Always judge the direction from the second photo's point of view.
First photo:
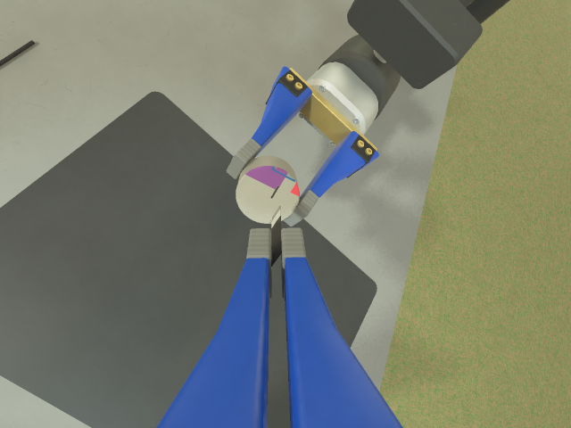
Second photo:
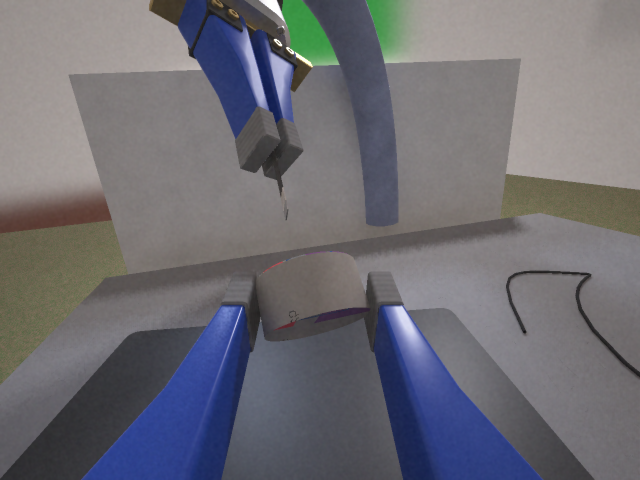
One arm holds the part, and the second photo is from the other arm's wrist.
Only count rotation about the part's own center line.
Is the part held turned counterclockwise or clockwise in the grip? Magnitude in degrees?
30 degrees counterclockwise
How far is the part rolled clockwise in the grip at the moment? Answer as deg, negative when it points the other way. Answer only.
-30
